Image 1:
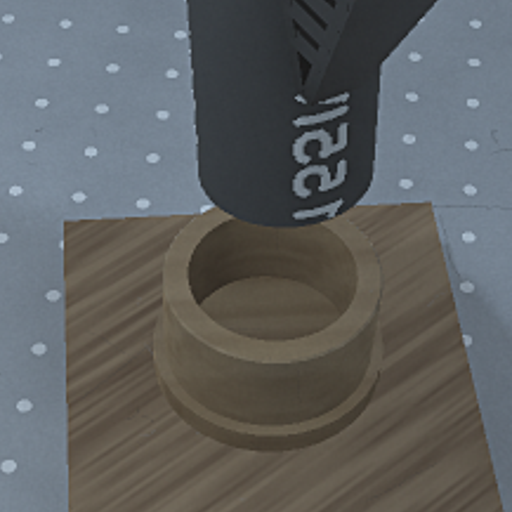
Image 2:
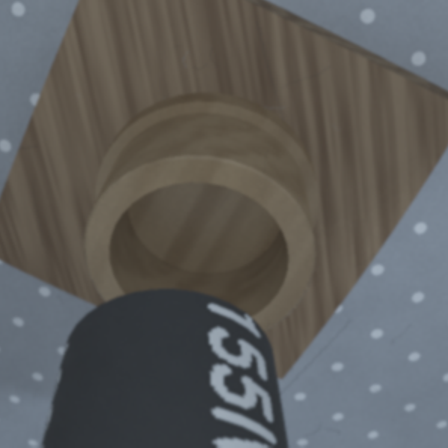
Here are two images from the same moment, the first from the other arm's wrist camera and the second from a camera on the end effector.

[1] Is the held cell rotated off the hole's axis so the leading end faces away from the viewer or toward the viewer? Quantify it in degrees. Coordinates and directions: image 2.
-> 1° away
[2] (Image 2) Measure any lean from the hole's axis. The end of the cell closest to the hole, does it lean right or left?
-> It leans left.
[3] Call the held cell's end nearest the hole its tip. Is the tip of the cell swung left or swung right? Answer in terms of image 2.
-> It's swung left.
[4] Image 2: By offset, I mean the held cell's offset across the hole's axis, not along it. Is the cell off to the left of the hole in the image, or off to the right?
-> It's off to the left.
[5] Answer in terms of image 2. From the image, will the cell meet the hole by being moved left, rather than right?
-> No
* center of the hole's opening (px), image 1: (272, 273)
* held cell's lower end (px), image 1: (285, 169)
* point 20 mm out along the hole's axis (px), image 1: (279, 186)
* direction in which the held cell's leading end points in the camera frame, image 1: [0.04, 0.61, 0.79]
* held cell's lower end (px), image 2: (168, 368)
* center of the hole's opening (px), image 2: (198, 261)
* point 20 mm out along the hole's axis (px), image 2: (185, 344)
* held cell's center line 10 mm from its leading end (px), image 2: (166, 426)
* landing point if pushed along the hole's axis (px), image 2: (187, 260)
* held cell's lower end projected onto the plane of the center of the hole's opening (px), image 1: (277, 280)
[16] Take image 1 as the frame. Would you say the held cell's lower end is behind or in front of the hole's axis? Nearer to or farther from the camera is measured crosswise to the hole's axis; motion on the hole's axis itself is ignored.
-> in front
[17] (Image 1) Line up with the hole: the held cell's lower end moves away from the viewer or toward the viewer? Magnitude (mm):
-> 1.4 mm away
